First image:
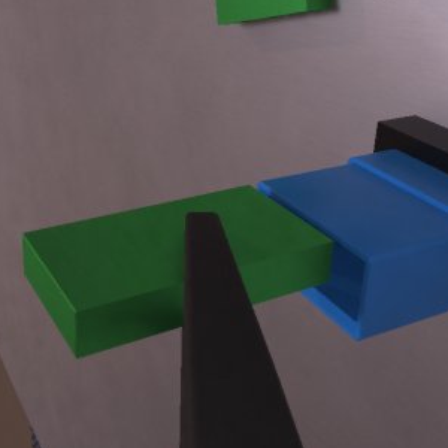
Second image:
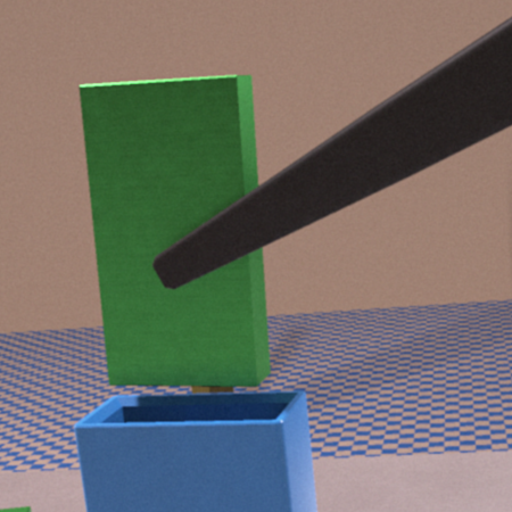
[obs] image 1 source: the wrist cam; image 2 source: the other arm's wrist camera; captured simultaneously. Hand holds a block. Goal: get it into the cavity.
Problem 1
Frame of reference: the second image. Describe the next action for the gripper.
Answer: Swing the block's back end 2 degrees to the left, pivoting on its tip. Shift the block 8.5 mm nearer to the camera. Then guide it straight in.
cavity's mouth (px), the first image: (303, 254)
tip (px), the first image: (287, 229)
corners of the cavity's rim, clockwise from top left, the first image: (262, 195), (359, 264), (351, 324), (258, 246)
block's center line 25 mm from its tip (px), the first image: (213, 248)
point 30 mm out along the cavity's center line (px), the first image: (213, 277)
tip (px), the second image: (190, 379)
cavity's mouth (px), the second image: (191, 407)
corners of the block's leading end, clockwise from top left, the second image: (109, 385), (127, 373), (270, 374), (257, 387)
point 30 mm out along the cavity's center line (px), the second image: (176, 286)
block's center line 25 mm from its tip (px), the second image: (182, 281)
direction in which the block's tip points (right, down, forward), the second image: [0.06, 0.97, 0.25]
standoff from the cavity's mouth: 4.8 mm
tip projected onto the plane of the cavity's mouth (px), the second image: (192, 398)
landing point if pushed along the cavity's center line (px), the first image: (300, 226)

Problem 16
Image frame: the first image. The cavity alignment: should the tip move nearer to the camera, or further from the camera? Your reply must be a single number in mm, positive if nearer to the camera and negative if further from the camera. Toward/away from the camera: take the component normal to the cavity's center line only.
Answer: -2.7
